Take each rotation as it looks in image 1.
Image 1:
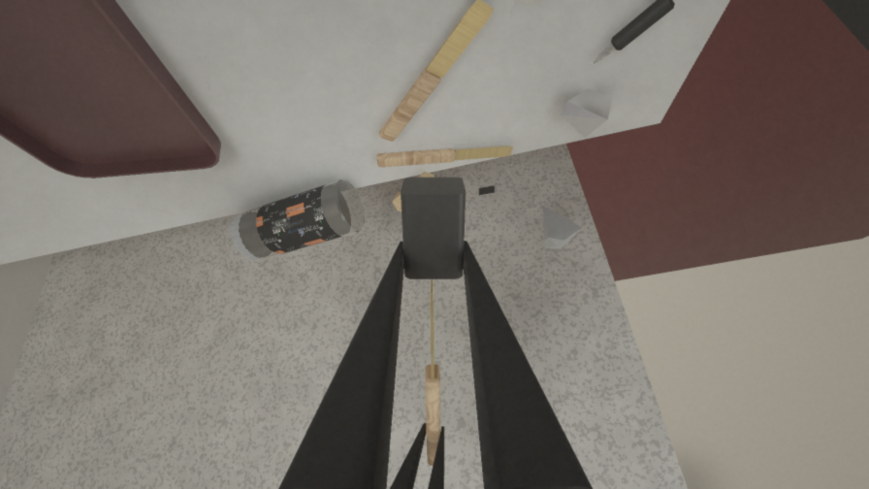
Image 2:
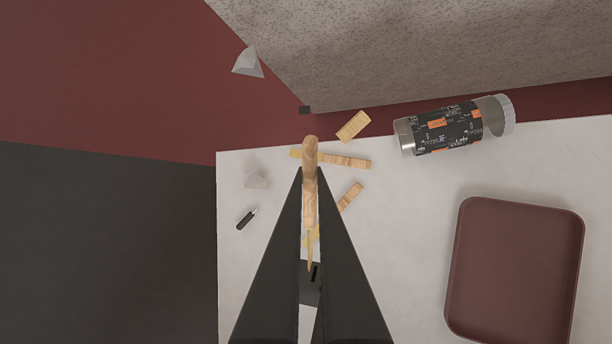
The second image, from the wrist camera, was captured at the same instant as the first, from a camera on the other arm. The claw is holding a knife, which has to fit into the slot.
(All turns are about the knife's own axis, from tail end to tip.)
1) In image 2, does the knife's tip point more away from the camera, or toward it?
away

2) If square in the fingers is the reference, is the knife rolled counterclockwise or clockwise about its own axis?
counterclockwise

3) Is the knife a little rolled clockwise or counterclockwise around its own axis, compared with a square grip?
counterclockwise
